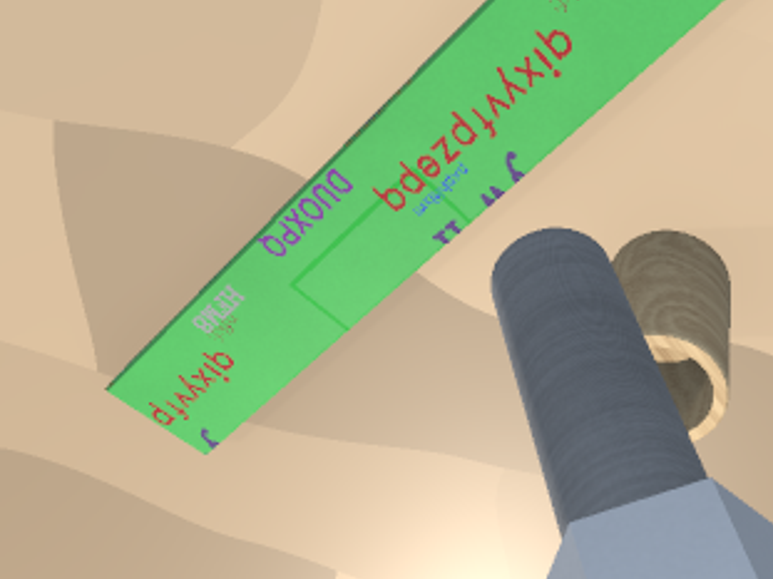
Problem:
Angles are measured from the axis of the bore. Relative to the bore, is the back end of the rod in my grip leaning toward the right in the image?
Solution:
Yes
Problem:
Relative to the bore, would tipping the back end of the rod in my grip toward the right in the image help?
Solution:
No
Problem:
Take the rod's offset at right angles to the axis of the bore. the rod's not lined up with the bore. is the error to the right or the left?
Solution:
to the left
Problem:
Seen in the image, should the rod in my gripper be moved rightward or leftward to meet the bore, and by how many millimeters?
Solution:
Rightward, 19.3 mm
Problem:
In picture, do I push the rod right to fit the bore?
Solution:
Yes
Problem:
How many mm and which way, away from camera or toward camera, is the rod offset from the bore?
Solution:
18.9 mm toward the camera.
